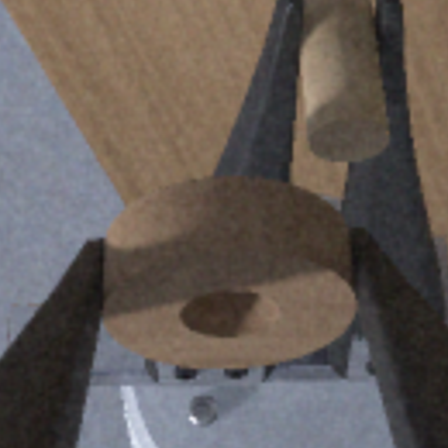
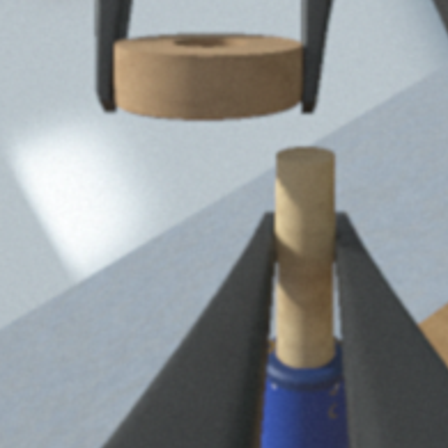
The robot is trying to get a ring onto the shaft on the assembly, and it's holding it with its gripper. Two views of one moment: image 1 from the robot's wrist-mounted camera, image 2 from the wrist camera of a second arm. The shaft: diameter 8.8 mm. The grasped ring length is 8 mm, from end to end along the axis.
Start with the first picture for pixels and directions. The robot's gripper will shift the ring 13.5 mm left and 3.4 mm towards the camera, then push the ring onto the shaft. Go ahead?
Not yet. That move goes the wrong way. Swing the ring's tail end 2 deg away from the camera, pivoting on its leading end. Shift the ring 13.5 mm right and 3.4 mm towards the camera. Then guide it straight on.
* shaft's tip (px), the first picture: (348, 141)
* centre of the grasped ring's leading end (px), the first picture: (227, 241)
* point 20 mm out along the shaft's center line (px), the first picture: (367, 320)
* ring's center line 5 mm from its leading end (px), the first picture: (228, 285)
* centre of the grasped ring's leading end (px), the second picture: (210, 101)
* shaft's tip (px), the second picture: (305, 154)
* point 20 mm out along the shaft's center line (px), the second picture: (305, 19)
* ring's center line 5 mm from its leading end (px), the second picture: (209, 65)
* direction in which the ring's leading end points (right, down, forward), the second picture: [-0.01, 0.99, 0.12]
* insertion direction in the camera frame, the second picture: [0.00, 0.99, 0.16]
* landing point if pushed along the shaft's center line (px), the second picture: (211, 164)
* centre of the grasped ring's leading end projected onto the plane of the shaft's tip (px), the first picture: (225, 165)
